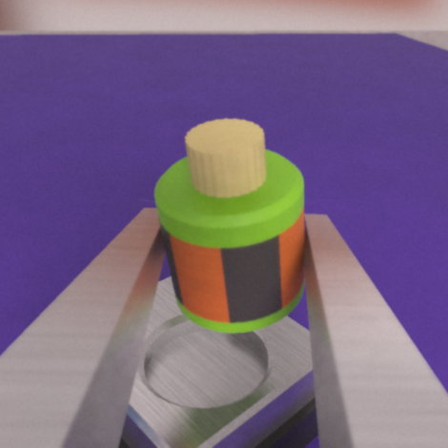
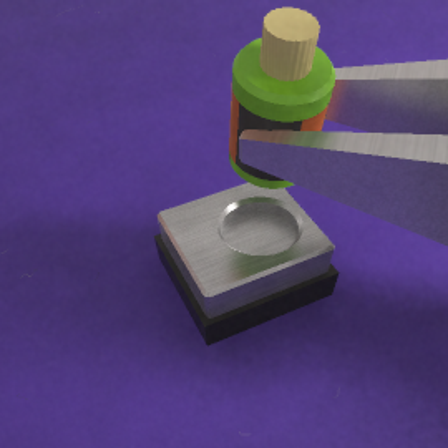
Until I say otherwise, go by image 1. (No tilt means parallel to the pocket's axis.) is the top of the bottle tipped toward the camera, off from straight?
yes
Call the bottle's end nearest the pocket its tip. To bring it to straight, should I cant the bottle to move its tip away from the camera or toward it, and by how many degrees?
Tip toward the camera, 6°
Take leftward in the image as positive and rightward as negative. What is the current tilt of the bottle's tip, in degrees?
-6°
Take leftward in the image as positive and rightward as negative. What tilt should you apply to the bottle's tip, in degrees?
6°
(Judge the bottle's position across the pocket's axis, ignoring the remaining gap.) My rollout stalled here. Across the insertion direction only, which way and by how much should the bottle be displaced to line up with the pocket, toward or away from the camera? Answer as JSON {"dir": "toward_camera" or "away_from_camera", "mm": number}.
{"dir": "away_from_camera", "mm": 1.3}
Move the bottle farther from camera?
Yes
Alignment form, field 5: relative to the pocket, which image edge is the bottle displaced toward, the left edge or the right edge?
Right edge
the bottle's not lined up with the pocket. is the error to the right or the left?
to the right
